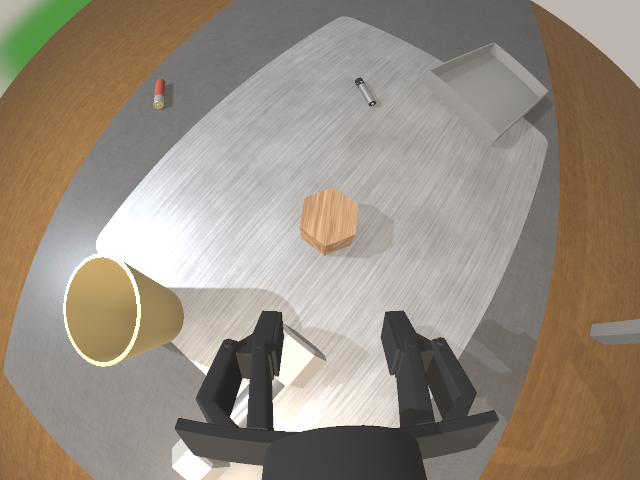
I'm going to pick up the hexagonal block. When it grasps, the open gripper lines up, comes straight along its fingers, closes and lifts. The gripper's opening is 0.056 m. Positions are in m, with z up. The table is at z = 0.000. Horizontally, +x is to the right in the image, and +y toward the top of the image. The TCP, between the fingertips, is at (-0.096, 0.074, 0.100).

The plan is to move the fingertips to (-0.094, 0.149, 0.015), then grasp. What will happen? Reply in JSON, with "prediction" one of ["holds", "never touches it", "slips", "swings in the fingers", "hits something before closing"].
{"prediction": "holds"}

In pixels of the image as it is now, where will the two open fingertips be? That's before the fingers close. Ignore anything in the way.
(296, 238) and (359, 239)

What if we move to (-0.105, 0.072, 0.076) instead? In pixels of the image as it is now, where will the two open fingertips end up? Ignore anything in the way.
(272, 326) and (359, 327)

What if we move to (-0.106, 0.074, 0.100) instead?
(264, 324) and (364, 325)
